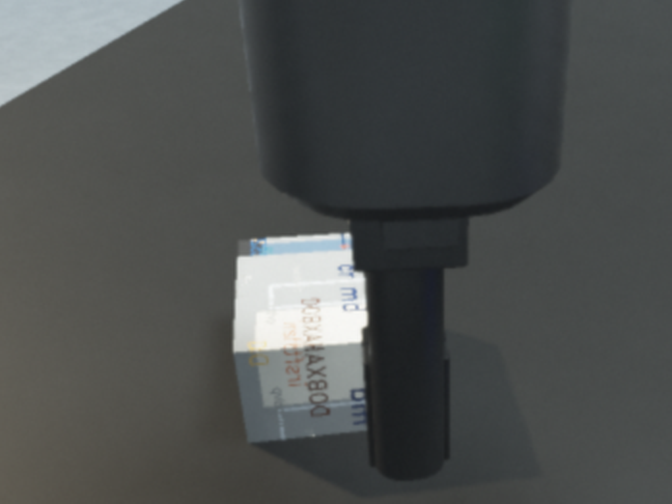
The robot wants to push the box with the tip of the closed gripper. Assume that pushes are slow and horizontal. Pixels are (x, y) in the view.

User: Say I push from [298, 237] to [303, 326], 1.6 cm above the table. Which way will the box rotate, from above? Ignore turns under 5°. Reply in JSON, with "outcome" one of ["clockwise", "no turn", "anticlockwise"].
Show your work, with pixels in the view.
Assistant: In the view, it goes mostly down.
The center of mass is at [324, 329]. Projected to the push's height, it's at [324, 336].
The push's line passes left of the center of mass.
Pushing down, left of the center of mass, turns it counterclockwise.
Answer: {"outcome": "anticlockwise"}
